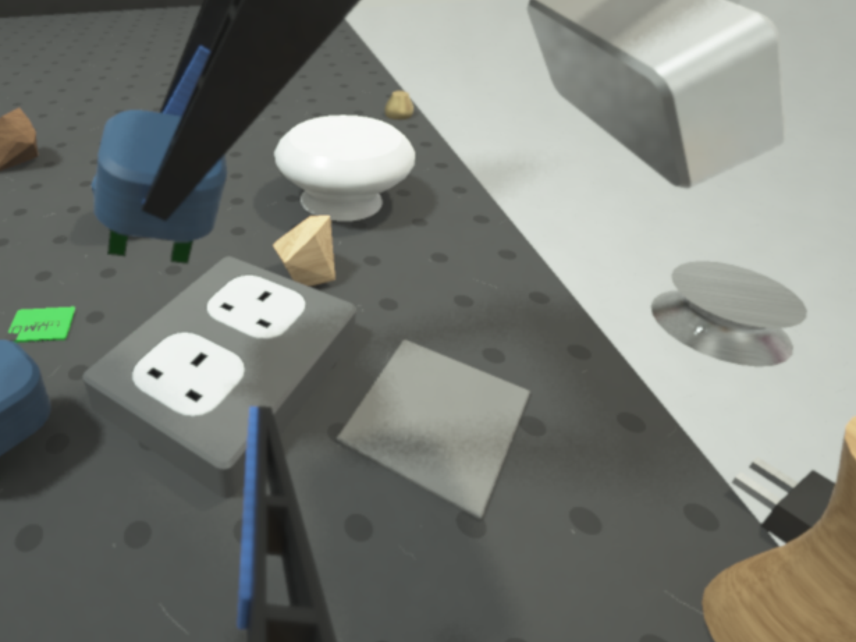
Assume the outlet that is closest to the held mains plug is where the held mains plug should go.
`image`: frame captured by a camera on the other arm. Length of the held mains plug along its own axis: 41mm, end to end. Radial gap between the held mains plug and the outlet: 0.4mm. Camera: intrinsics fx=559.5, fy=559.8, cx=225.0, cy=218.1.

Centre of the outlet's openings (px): (188, 370)
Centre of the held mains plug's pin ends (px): (149, 239)
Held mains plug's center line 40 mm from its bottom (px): (165, 145)
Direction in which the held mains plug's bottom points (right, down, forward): [-0.21, 0.79, 0.58]
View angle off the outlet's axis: 44 degrees
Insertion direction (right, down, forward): [0.06, 0.85, 0.52]
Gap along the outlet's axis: 71.5 mm
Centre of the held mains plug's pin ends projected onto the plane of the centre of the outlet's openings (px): (171, 377)
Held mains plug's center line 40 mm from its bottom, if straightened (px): (133, 138)

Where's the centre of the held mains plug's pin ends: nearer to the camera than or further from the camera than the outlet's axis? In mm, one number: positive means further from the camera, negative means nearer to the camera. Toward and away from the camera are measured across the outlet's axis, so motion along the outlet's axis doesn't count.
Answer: -2.3

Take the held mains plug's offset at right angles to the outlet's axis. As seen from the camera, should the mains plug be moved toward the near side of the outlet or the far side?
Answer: far

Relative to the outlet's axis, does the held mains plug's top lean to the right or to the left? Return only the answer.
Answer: Right

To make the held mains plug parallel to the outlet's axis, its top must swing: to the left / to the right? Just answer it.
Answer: Left

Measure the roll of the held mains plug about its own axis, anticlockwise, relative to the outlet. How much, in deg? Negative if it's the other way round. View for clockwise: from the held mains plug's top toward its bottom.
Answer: 41

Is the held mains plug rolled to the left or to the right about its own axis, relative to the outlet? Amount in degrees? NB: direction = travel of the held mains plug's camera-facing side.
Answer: Right, 41 degrees

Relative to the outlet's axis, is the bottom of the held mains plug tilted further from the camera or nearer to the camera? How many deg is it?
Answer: Further, 8 degrees
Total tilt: 16 degrees
